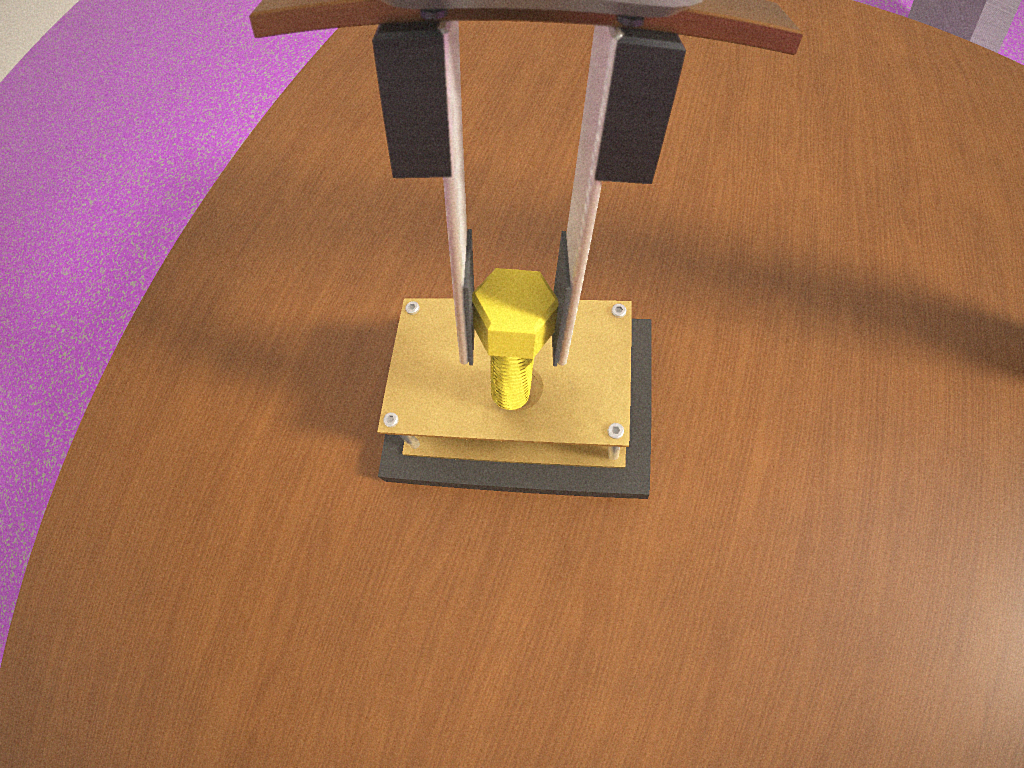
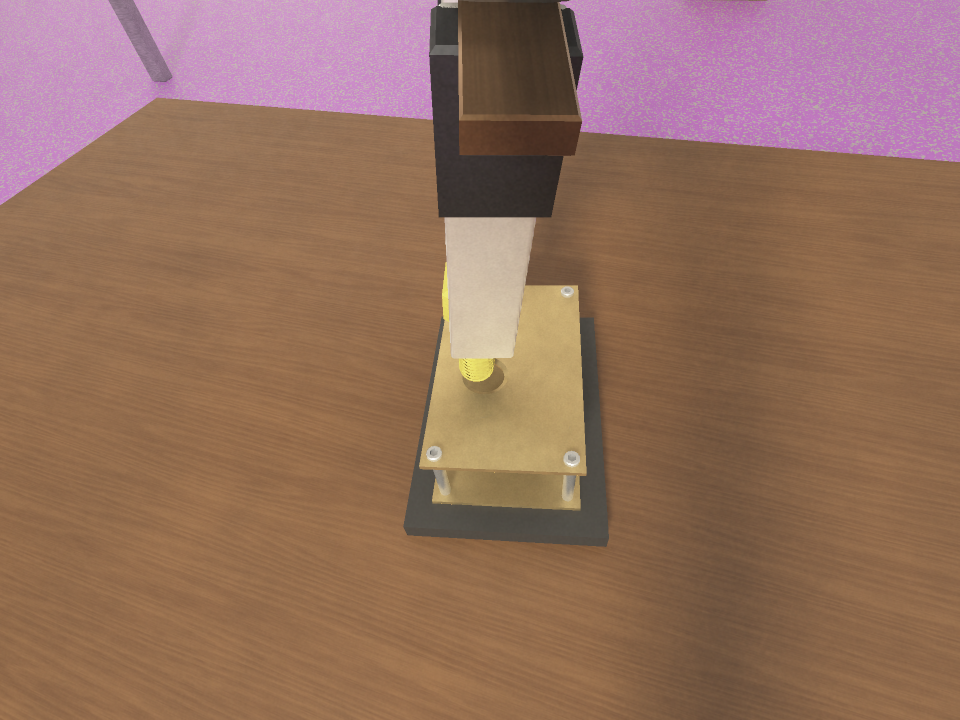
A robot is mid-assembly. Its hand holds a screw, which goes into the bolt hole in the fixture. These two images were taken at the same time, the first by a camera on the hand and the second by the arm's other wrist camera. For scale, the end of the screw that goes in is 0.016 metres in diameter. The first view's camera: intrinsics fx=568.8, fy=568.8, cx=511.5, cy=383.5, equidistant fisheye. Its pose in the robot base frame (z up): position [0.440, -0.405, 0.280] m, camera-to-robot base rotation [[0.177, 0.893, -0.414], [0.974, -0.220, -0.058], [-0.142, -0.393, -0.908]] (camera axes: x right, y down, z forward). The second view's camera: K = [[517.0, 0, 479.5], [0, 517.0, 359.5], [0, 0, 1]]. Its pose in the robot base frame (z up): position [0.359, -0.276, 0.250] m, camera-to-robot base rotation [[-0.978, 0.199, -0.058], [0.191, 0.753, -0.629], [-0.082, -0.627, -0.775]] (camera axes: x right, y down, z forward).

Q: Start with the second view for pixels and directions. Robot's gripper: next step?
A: Tilt the screw's rear end 5° to the left and 10° away from the viewer, pivoting on its tip. Shift the screw 3 mm to the right and 3 mm toward the viewer. Then push it straight in.
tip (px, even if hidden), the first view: (510, 393)
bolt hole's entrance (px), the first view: (518, 387)
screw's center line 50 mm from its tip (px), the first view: (513, 321)
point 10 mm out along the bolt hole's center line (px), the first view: (514, 377)
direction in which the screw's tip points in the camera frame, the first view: [-0.03, 0.49, 0.87]
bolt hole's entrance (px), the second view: (485, 375)
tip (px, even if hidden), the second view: (476, 366)
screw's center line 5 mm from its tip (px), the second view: (476, 361)
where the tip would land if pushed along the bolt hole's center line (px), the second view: (477, 370)
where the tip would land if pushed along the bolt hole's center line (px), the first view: (511, 396)
